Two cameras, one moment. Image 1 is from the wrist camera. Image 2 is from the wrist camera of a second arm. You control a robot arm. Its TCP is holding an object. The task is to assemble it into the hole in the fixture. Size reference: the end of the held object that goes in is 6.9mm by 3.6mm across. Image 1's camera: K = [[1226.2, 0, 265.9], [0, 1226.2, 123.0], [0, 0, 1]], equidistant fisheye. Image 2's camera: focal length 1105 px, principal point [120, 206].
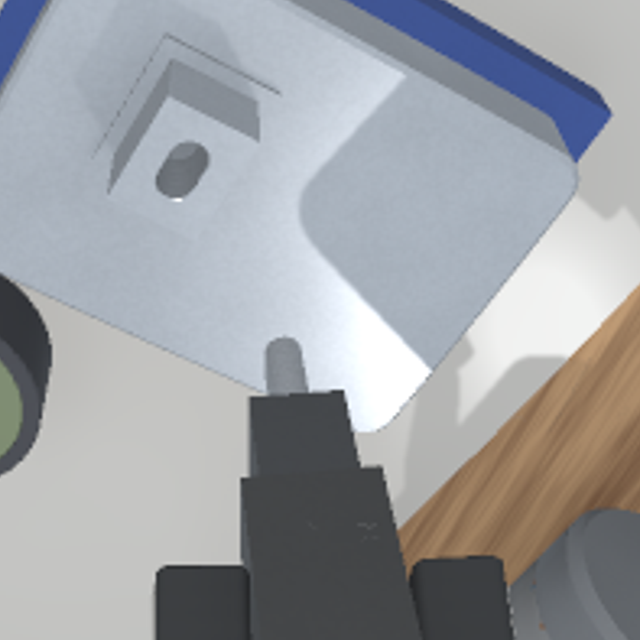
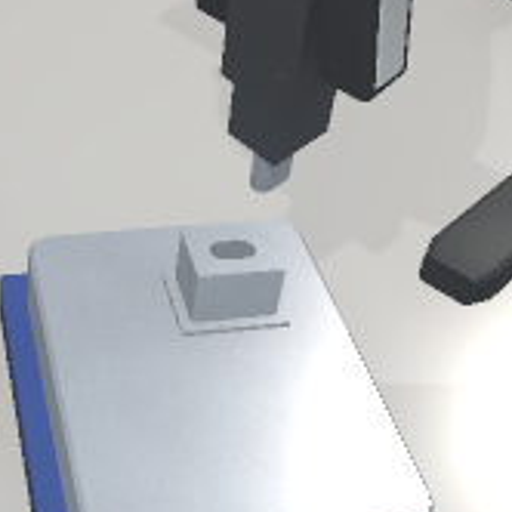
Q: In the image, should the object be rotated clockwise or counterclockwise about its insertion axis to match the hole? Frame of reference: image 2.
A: clockwise

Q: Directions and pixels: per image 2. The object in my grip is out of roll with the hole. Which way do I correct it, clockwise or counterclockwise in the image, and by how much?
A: Clockwise, by 31°.

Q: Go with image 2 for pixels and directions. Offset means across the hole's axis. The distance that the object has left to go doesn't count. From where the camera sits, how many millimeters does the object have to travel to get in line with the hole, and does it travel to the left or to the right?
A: 3.7 mm, to the left

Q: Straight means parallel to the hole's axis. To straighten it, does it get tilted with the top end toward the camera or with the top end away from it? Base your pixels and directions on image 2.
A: Top away

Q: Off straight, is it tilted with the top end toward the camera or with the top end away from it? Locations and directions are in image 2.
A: Top toward

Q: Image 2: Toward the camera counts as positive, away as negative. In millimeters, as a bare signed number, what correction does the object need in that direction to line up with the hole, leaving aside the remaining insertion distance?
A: -12.7

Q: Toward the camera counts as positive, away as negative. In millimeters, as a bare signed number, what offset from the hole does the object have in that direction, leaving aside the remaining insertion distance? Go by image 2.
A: 12.7
